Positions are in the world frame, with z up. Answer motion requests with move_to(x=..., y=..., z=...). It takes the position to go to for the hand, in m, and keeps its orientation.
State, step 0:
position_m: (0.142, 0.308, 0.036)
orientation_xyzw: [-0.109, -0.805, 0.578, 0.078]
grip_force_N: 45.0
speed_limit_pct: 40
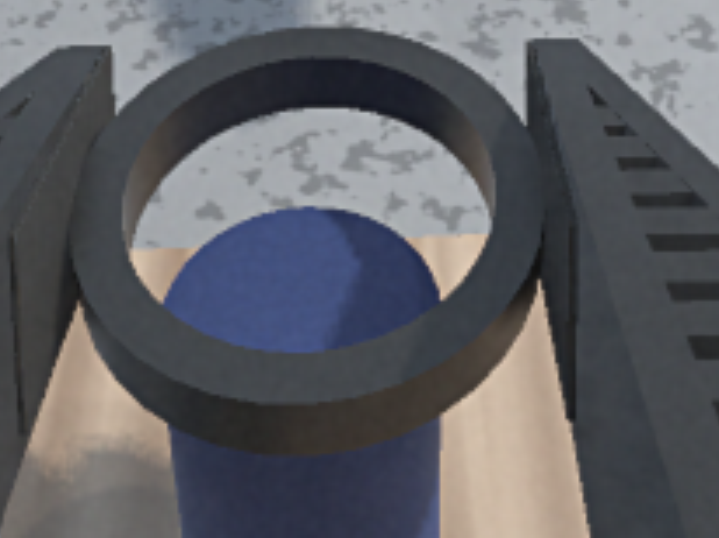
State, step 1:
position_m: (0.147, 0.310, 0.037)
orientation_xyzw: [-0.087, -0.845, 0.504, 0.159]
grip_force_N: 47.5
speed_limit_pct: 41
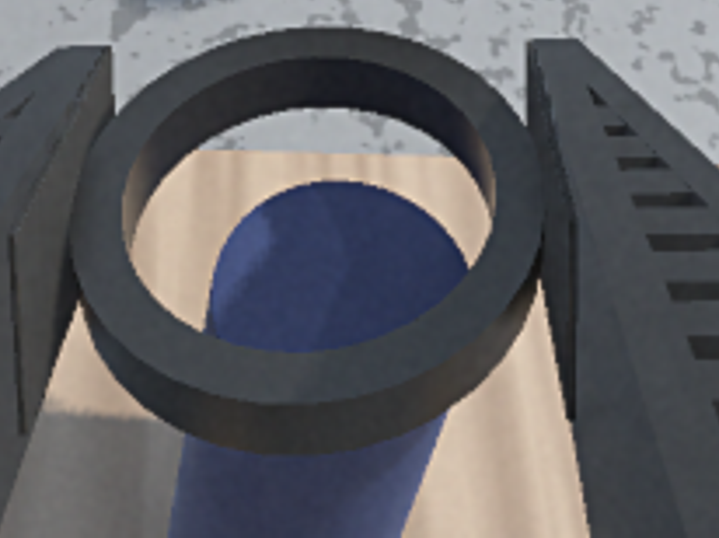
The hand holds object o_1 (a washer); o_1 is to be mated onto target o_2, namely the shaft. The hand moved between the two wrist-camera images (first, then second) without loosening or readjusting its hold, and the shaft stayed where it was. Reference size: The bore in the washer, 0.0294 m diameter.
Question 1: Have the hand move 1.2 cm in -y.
move_to(x=0.147, y=0.298, z=0.037)
